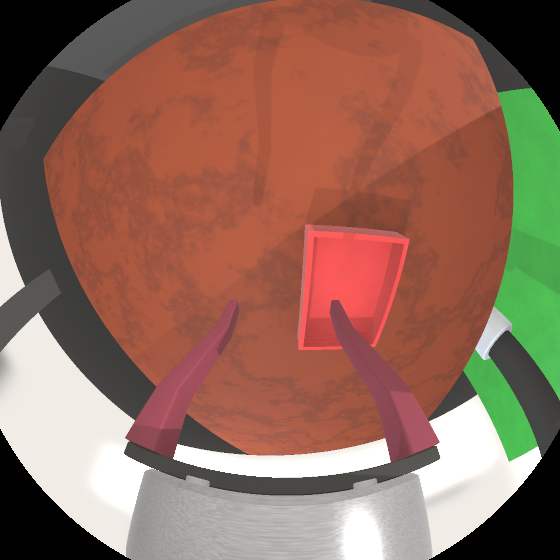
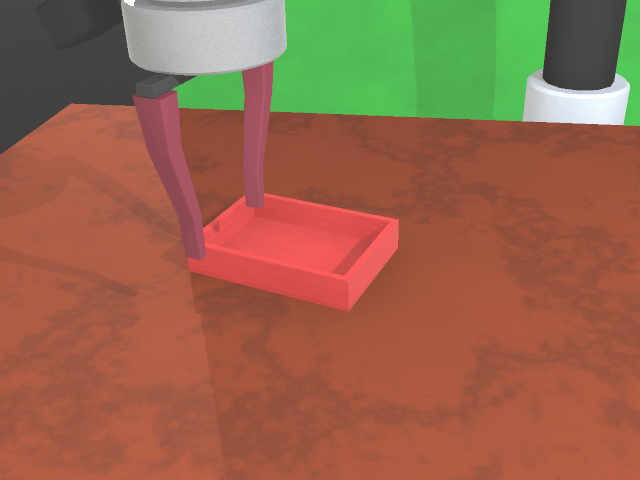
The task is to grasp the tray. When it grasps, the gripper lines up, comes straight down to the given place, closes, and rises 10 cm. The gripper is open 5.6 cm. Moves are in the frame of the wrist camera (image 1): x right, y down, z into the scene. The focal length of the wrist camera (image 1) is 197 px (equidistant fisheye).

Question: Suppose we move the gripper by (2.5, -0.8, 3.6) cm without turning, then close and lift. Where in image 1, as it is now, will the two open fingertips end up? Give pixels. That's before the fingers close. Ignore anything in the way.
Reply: (279, 290) and (348, 290)

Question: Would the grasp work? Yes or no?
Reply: Yes
